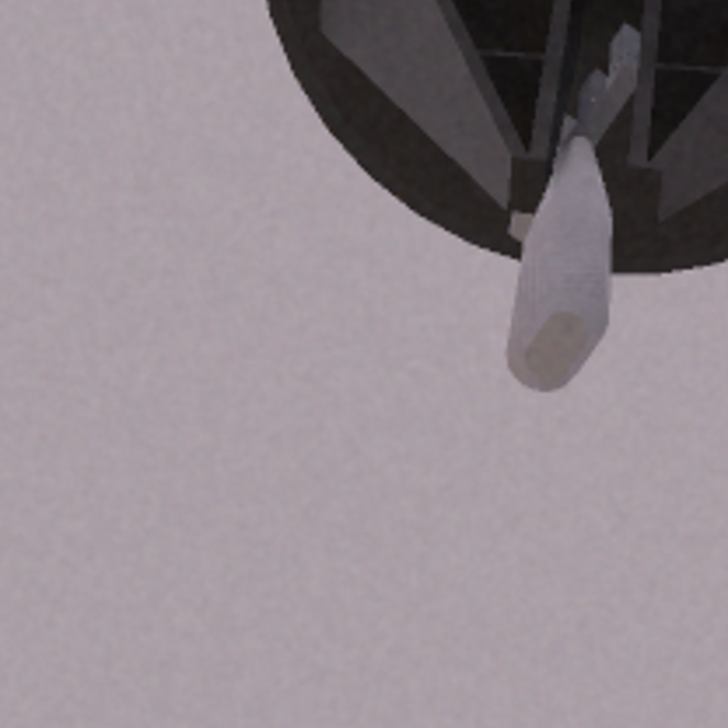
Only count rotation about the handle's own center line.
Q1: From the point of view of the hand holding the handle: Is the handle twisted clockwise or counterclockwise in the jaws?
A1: Counterclockwise
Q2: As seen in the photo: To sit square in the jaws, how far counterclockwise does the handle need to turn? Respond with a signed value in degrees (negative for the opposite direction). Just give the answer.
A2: 30
